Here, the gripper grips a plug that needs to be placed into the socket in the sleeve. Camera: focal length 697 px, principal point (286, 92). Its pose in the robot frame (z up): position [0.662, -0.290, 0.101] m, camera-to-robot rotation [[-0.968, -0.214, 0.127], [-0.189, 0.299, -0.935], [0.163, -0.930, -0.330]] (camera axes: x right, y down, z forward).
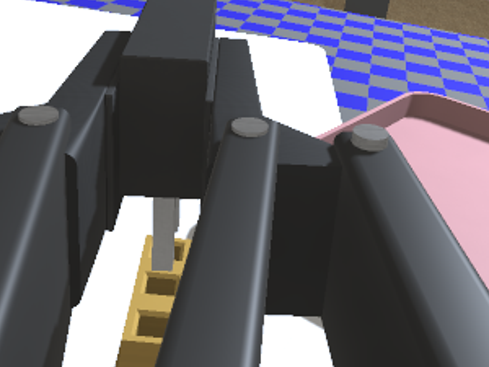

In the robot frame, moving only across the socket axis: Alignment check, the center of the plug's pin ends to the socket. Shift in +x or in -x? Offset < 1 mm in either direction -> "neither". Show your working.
Move right ≈ -0.3 mm, along [-0.96, -0.28, 0.00]
Move away from the camera ≈ -3.1 mm, along [0.28, -0.96, 0.00]
x: -0.3 × -0.96 + -3.1 × 0.28 = -0.6 mm
Final answer: neither
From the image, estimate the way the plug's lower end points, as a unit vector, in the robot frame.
[-0.06, -0.07, -1.00]
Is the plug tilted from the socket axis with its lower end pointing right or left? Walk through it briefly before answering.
Lower end at (169, 226)
30 mm back along its center line: (173, 84)
If it were straight, that would be at (187, 83)
The difference has a component of 13.3 px left
At about 5.62 px/mm, that's 13.3 / 5.62 = 2.4 mm
Its back end leans asin(2.4 / 30) = 5° that way, so its lower end points right
Final answer: right
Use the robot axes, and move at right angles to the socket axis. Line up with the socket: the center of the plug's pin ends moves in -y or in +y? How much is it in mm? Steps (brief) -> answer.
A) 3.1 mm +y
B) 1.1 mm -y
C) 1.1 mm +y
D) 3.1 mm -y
Move right ≈ -0.3 mm, along [-0.96, -0.28, 0.00]
Move away from the camera ≈ -3.1 mm, along [0.28, -0.96, 0.00]
y: -0.3 × -0.28 + -3.1 × -0.96 = 3.1 mm
Final answer: A
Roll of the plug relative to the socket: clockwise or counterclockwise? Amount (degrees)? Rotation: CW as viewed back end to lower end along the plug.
0°
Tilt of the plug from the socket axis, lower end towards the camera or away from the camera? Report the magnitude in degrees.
3° away
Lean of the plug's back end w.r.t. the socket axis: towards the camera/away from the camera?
towards
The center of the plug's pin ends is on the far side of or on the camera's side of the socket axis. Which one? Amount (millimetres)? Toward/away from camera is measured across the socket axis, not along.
3.1 mm to the far side
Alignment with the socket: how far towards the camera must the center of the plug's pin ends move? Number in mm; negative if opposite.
3.1
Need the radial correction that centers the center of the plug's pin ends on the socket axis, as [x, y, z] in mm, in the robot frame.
[-0.6, 3.0, 0.0]
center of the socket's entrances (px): (160, 283)
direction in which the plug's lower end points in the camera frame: [-0.09, 0.92, 0.38]
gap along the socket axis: 11.0 mm
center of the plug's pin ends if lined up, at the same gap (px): (166, 235)
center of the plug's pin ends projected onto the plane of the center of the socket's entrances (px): (163, 274)
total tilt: 5°
